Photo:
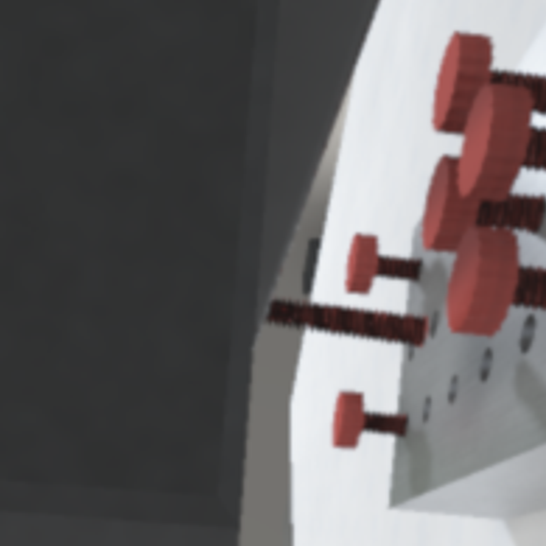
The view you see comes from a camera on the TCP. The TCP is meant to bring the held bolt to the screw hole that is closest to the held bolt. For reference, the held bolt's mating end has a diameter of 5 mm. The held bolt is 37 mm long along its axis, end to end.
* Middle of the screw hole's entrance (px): (486, 365)
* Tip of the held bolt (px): (424, 332)
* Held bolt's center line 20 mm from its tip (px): (295, 314)
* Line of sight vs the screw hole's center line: 73 degrees
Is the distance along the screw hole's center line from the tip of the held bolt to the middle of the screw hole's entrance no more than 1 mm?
No
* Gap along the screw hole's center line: 10.4 mm
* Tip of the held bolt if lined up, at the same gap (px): (420, 358)
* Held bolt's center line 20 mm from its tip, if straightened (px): (294, 318)
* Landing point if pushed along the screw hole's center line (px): (491, 339)
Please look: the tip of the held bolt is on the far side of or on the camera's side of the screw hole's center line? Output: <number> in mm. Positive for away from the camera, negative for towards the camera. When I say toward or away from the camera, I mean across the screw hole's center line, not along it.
-0.2
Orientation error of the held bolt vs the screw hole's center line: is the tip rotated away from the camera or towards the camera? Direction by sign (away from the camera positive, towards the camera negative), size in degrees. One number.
-2
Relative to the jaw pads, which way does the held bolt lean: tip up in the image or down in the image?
Down
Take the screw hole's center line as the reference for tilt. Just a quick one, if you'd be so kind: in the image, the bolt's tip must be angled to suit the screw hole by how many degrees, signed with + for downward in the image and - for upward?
-2°
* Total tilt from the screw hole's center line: 2 degrees
